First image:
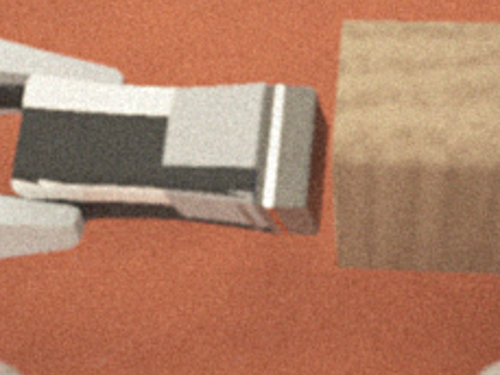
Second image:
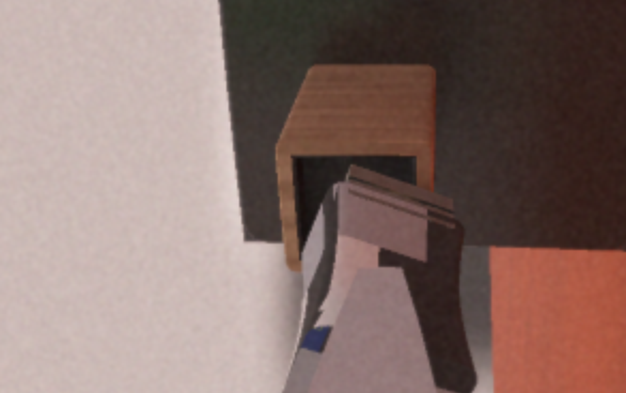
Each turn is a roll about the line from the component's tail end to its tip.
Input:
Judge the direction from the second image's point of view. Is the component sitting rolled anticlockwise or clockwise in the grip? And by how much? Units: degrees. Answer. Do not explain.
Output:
22° clockwise
